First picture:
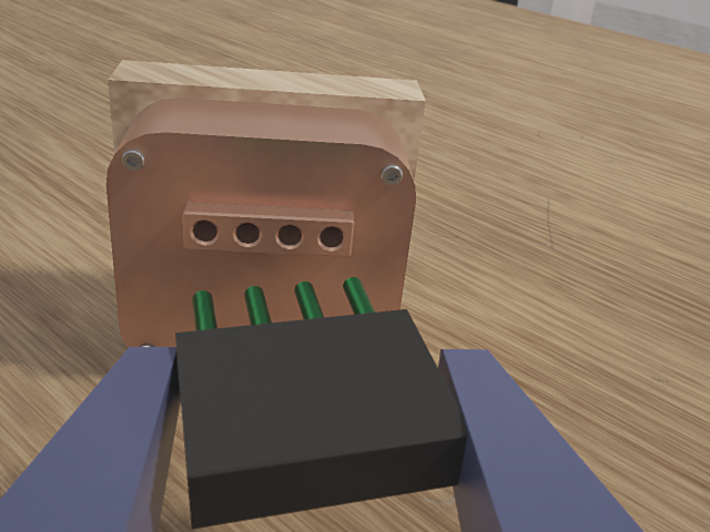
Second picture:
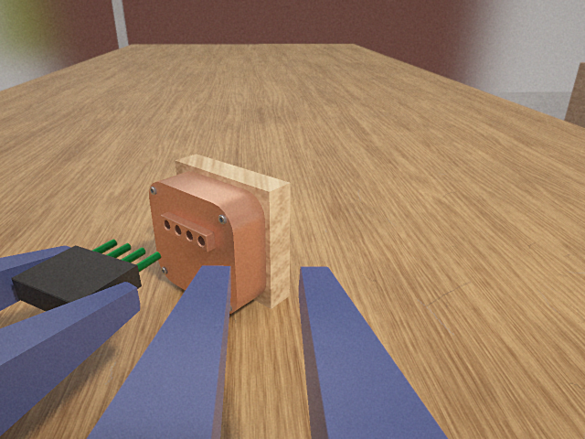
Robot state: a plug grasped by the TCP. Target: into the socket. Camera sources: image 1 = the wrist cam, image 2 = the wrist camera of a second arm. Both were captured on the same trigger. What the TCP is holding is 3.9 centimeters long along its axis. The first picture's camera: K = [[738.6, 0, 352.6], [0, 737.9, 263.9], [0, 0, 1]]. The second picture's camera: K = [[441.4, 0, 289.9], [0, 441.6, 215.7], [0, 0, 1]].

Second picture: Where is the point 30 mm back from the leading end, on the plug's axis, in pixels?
(69, 287)
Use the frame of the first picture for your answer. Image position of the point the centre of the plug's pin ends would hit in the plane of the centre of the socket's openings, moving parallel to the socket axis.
(282, 218)
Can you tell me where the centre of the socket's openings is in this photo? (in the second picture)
(183, 232)
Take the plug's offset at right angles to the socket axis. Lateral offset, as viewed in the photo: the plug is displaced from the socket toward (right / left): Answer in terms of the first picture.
Right
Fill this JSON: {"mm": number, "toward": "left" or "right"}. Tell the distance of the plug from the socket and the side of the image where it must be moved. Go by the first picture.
{"mm": 2.4, "toward": "left"}
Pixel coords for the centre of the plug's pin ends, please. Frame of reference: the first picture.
(279, 291)
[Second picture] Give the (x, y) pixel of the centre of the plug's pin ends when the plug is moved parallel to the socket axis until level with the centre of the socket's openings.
(185, 227)
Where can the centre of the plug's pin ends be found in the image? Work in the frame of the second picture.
(135, 248)
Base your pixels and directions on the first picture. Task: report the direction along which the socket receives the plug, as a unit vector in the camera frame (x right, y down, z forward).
[-0.06, -0.52, 0.85]
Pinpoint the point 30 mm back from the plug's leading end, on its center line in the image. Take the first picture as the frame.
(318, 424)
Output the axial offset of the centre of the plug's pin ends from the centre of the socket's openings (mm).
24.8 mm
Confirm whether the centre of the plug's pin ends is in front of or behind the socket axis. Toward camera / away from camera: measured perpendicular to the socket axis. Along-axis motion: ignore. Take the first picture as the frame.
In front
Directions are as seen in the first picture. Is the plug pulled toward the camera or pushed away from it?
pulled
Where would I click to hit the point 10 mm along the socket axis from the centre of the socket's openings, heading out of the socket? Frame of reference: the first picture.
(266, 262)
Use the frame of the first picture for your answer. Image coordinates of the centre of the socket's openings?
(268, 235)
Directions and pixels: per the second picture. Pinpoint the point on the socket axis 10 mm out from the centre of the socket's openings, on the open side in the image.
(164, 241)
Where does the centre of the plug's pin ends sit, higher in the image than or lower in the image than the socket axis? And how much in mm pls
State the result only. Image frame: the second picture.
Higher, 1.9 mm
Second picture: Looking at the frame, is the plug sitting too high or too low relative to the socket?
Too high
